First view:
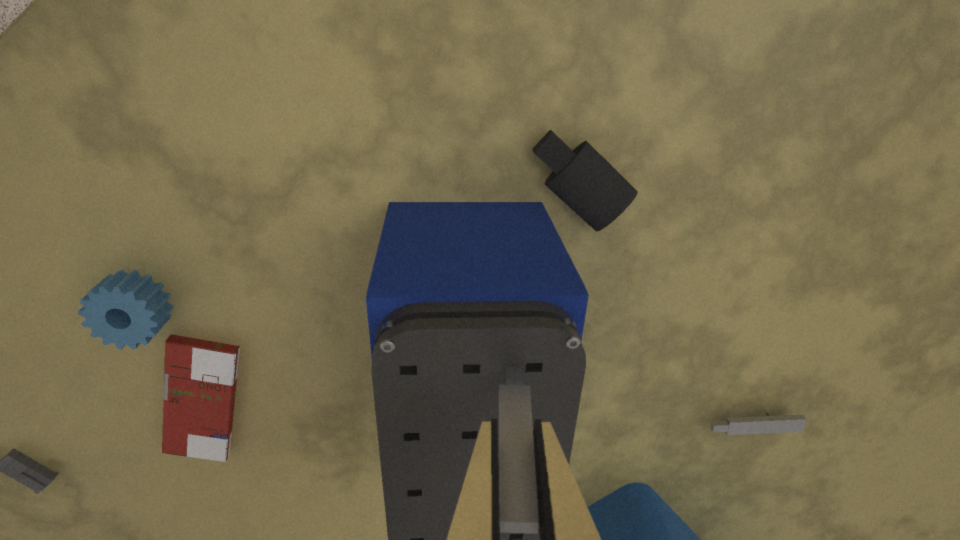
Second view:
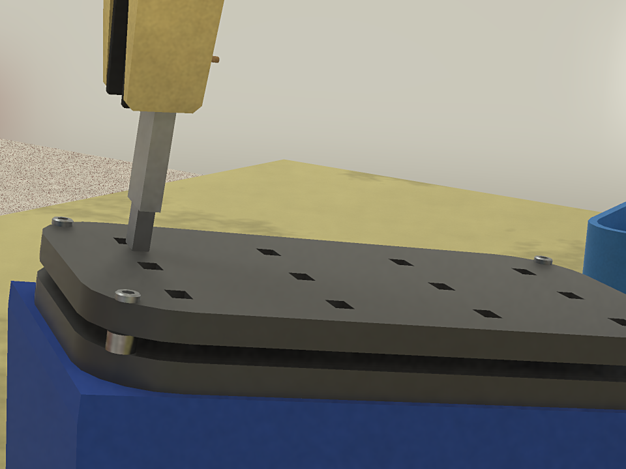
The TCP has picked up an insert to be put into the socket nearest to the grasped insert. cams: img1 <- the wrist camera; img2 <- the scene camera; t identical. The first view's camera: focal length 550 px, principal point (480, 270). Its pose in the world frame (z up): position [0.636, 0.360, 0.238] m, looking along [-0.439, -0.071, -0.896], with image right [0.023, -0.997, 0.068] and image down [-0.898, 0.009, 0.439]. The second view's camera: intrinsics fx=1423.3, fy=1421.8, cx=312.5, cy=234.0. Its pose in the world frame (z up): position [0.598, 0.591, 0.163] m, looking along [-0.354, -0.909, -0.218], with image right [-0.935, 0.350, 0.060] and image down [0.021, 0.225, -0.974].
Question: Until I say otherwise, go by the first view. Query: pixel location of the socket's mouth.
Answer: (534, 367)
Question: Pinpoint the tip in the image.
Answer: (513, 370)
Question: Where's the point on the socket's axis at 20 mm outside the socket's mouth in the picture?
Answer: (544, 416)
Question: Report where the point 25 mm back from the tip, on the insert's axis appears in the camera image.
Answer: (515, 433)
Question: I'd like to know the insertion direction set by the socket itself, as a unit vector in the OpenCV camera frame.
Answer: [-0.06, -0.53, 0.85]
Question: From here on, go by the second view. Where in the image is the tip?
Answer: (137, 247)
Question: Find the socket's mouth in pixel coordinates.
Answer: (125, 241)
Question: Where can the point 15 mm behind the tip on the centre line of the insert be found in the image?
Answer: (149, 170)
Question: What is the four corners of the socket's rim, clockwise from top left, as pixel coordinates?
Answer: (112, 237), (131, 238), (138, 245), (119, 243)
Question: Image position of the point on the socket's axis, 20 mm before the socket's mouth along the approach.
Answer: (139, 138)
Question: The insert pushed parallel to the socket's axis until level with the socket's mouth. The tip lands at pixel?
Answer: (136, 249)
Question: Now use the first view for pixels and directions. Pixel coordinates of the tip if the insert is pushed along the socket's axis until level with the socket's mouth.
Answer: (513, 369)
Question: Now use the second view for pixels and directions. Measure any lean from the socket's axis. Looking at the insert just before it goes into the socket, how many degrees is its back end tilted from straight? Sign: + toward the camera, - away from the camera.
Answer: +6°
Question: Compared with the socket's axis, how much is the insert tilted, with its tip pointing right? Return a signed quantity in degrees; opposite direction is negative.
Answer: -1
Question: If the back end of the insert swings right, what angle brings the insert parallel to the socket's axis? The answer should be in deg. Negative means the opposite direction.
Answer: -1
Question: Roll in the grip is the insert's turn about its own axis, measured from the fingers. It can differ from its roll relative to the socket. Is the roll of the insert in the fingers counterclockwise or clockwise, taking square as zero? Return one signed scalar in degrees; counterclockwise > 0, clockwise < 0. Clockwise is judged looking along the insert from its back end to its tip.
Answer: 0
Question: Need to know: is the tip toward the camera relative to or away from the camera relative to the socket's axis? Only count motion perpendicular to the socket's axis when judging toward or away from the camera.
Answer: toward
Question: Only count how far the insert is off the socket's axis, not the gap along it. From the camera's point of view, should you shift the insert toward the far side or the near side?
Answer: The far side
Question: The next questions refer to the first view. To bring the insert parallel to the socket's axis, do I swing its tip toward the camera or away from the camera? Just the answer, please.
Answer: toward
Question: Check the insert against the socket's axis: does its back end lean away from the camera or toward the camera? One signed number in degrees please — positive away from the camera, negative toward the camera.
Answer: -2
